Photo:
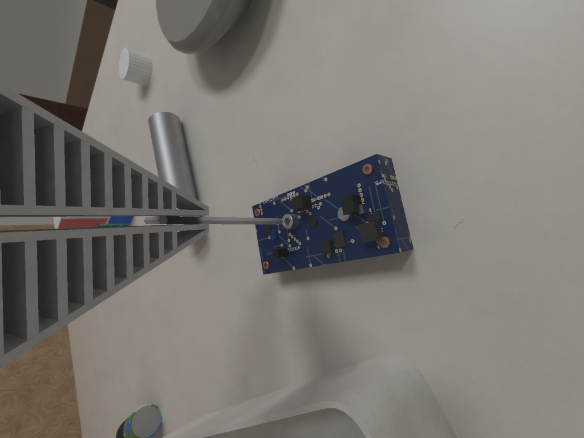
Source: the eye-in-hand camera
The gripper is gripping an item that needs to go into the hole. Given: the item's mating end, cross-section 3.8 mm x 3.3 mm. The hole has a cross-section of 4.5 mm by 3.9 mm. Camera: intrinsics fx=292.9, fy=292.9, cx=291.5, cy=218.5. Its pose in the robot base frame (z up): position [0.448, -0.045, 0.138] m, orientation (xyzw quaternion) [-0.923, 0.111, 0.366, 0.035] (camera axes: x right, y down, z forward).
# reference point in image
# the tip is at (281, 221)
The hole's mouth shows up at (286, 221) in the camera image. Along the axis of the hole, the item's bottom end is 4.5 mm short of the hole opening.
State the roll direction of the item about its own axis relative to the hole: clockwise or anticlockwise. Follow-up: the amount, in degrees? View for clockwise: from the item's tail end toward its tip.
Can't tell exactly from this view: somewhere between 21 degrees clockwise and 26 degrees anticlockwise. I'd look again from closer, or from another side.
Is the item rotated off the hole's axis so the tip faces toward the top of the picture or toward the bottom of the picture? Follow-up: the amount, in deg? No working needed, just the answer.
2 degrees down
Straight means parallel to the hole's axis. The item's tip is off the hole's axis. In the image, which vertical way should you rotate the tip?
Up
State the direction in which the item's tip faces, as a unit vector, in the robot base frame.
[0.12, -0.06, -0.99]
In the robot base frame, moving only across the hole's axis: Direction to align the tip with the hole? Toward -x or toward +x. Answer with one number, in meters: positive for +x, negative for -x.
-0.0001
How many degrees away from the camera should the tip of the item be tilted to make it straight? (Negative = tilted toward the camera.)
7°
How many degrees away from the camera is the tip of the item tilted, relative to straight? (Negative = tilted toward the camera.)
-7°
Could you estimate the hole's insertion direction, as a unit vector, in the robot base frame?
[0.00, 0.00, -1.00]
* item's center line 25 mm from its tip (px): (240, 220)
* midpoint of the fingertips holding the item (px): (197, 219)
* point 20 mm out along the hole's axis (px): (259, 222)
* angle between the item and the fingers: 25 degrees
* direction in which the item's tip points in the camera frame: [0.77, 0.01, 0.64]
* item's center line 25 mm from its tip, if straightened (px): (244, 222)
